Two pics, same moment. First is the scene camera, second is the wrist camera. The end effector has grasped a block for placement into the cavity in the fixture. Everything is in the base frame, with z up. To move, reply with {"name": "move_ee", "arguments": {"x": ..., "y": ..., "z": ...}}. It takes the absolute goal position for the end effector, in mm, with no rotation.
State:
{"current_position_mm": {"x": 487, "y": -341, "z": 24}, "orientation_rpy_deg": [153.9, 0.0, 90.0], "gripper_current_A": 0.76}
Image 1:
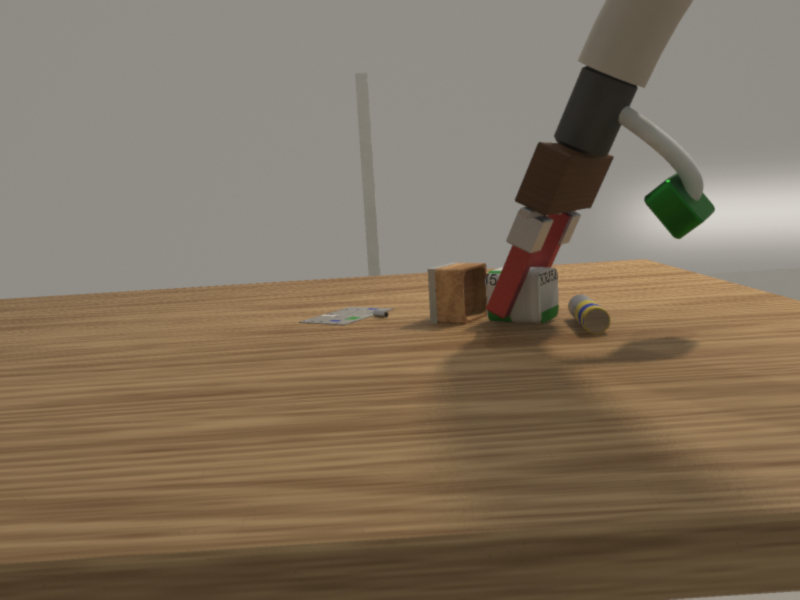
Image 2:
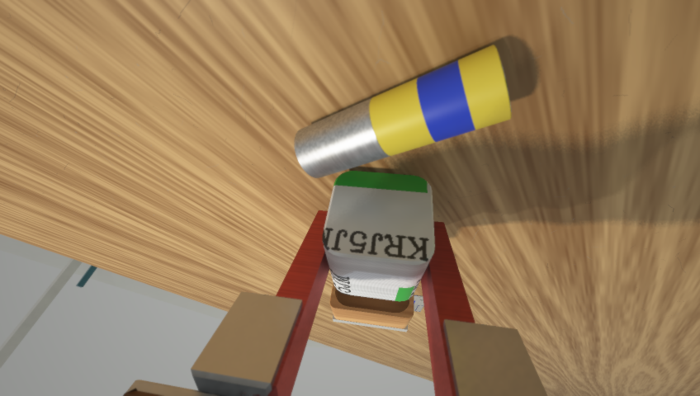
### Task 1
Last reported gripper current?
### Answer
0.76 A
